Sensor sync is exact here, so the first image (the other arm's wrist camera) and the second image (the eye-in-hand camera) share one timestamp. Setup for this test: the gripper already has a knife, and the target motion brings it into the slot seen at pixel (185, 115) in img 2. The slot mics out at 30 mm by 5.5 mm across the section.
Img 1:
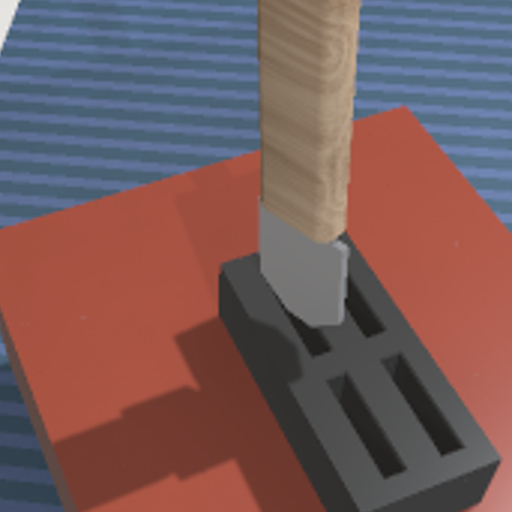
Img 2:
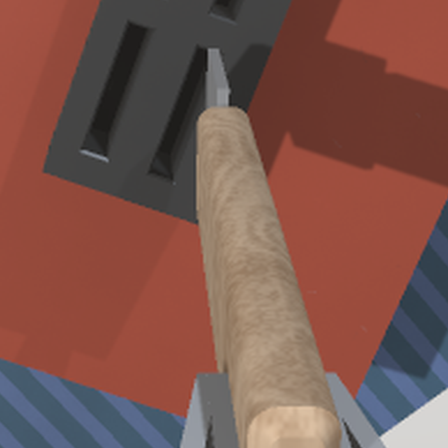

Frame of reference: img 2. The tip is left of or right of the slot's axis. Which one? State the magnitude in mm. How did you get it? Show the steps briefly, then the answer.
Tip at (208, 98), slot at (185, 115)
Gap along the axis ≈ 6.1 mm
Pushed straight in, it lands at (206, 92)
Its miss has a component of 20.7 px right
Scale that way ≈ 4.63 px/mm
Offset = 20.7 / 4.63 = 4.5 mm
Answer: 4.5 mm right
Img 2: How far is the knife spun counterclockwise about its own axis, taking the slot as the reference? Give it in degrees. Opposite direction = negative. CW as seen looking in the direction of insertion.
+20
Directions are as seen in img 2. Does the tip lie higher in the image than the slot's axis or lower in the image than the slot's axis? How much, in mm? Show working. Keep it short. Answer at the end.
Tip at (208, 98), slot at (185, 115)
Gap along the axis ≈ 6.1 mm
Pushed straight in, it lands at (206, 92)
Its miss has a component of 23.5 px up in the image
Scale that way ≈ 4.48 px/mm
Offset = 23.5 / 4.48 = 5.2 mm
Answer: 5.2 mm higher
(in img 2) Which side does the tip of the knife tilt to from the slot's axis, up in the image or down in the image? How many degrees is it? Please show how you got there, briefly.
Tip at (208, 98)
50 mm back along its center line: (229, 199)
If it were straight, that would be at (231, 174)
The difference has a component of 25.8 px down in the image
At about 5.83 px/mm, that's 25.8 / 5.83 = 4.4 mm
Its back end leans asin(4.4 / 50) = 5° that way, so its tip points up in the image
Answer: 5° up
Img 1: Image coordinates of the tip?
(300, 316)
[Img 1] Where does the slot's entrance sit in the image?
(295, 310)
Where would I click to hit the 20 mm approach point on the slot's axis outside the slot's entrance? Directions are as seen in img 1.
(301, 260)
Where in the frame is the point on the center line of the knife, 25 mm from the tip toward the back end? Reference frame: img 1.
(301, 245)
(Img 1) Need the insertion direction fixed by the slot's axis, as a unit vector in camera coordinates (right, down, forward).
[0.02, 0.58, 0.81]
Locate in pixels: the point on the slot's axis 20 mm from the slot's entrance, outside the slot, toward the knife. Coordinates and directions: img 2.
(190, 141)
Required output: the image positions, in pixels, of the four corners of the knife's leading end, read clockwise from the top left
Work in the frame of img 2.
(206, 80), (211, 80), (210, 117), (206, 117)
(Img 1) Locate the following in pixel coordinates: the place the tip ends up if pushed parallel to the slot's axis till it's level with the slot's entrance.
(298, 331)
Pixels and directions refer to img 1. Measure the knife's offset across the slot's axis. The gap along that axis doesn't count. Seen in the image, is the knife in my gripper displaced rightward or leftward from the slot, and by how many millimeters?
Rightward, 1.3 mm
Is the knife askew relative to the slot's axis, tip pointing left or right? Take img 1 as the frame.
right
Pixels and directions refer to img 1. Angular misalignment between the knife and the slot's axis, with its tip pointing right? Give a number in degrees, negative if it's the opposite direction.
+4
